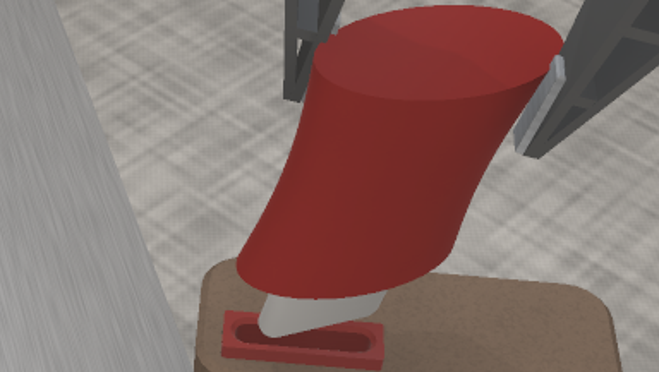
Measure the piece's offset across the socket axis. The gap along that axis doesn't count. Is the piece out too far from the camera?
Yes

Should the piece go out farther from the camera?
No

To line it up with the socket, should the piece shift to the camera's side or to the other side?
the camera's side

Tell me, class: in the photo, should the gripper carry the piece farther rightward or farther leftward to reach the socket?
It should carry it farther leftward.

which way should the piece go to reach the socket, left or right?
left

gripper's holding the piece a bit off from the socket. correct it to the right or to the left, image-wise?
to the left

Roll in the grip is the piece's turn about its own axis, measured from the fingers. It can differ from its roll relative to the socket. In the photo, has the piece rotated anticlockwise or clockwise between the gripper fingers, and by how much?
It has rotated 29° anticlockwise between the fingers.

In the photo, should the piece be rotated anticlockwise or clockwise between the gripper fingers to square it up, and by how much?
It should be rotated 29° clockwise between the fingers.

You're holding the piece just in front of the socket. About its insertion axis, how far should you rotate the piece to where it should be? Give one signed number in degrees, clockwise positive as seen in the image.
+29°

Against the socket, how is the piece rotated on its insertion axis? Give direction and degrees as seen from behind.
Anticlockwise 29°

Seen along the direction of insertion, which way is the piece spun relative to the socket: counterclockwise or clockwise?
It's spun counterclockwise.

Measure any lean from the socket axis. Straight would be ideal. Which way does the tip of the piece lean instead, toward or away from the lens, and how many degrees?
Away from the lens, 5°

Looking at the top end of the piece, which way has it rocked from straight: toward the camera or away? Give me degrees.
Toward the camera, 5°

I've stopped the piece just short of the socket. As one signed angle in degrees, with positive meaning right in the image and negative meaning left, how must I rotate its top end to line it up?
-11°

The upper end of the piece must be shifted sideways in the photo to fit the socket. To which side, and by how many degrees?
Left, 11°

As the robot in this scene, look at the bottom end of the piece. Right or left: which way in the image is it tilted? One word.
left
